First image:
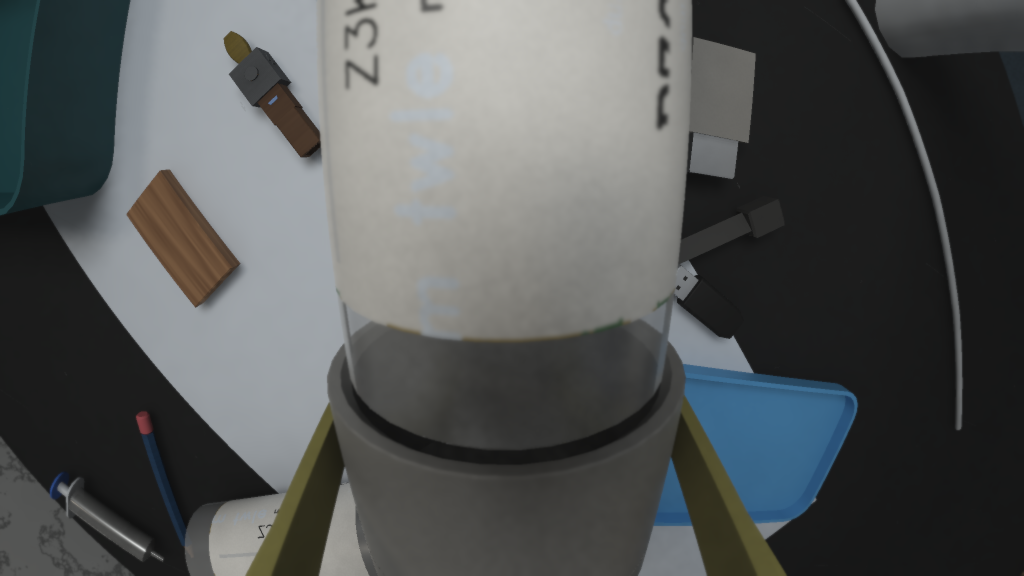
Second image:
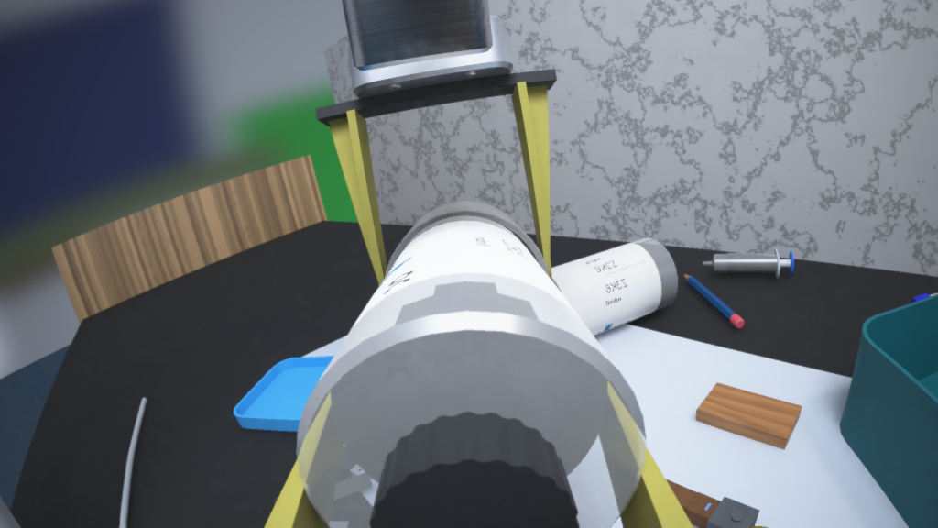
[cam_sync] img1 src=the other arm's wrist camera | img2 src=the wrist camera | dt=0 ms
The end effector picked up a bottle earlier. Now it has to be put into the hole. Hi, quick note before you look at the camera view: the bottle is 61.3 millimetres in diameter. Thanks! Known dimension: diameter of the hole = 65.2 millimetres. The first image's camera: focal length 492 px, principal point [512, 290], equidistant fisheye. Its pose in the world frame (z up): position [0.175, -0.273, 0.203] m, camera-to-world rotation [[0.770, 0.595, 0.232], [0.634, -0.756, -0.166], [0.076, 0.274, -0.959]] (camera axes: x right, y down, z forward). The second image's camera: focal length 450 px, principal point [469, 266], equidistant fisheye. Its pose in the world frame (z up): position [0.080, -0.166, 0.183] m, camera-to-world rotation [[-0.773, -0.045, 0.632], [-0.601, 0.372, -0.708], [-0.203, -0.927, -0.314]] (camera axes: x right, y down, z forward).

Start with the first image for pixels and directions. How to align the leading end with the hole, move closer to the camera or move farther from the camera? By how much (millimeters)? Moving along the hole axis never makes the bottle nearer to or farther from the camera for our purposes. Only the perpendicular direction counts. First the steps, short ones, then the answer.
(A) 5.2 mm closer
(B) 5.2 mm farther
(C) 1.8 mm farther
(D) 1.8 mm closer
The first image: leading end at [506, 356], hole at [505, 354]
The second image: leading end at [465, 286], hole at [467, 295]
Let g be the gap along the axis, d the offset away from the first image's camera, and s the offset to the right in the first image
s ≈ 0.1 mm
In the first image it looks -0.5 mm out along the axis: 0.87 g + 0.49 d = -0.5
In the second image it looks -4.3 mm out along the axis: 0.28 g + 0.95 d + 0.1 s = -4.3
Solving: g = 2.4 mm, d = -5.2 mm
Answer: B
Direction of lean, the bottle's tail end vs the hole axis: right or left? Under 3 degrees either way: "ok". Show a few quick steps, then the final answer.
Leading end at [506, 356]
50 mm back along its center line: [504, 92]
If it were straight, that would be at [504, 92]
The difference has a component of 0.0 px left
At about 5.93 px/mm, that's 0.0 / 5.93 = 0.0 mm
Its tail end leans asin(0.0 / 50) = 0° that way
Answer: ok
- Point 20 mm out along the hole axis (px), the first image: [505, 263]
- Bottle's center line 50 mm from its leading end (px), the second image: [466, 326]
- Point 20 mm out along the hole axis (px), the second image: [468, 310]
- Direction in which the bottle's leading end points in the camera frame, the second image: [-0.02, -0.22, 0.98]
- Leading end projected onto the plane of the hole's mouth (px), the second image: [465, 284]
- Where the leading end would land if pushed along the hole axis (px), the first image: [506, 366]
